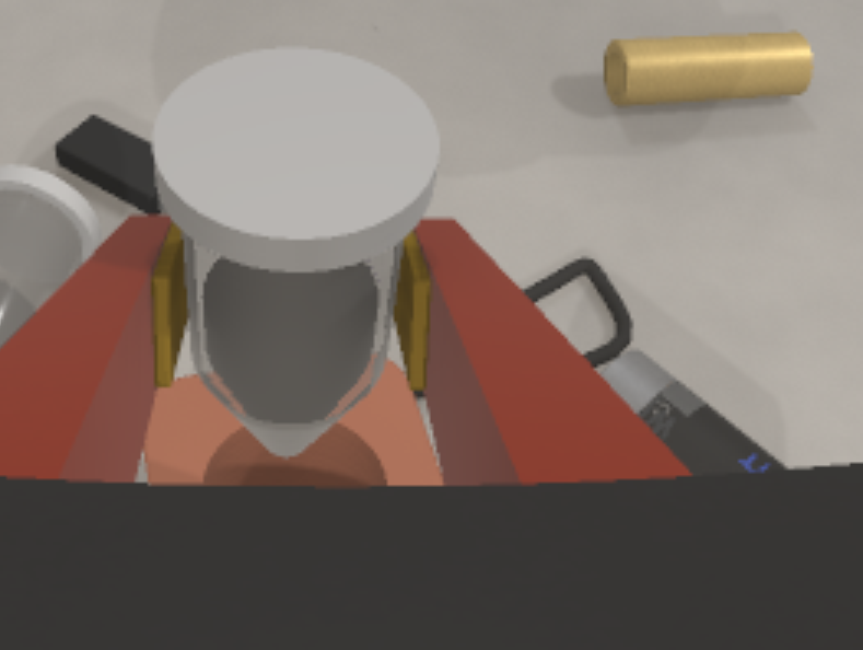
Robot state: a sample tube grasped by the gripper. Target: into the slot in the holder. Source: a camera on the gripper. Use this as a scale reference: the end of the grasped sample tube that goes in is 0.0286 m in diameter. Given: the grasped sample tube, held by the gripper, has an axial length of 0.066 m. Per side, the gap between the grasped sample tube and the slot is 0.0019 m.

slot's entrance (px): [295, 489]
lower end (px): [285, 438]
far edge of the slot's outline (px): [296, 413]
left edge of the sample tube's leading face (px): [263, 438]
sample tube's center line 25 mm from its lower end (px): [289, 345]
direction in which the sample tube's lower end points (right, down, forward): [-0.02, 0.74, 0.67]
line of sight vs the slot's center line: 30.7 degrees
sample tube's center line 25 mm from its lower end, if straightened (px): [287, 344]
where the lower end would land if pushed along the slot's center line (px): [284, 489]
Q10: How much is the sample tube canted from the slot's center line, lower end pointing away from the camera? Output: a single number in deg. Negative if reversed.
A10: 0.3
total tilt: 0.6 degrees
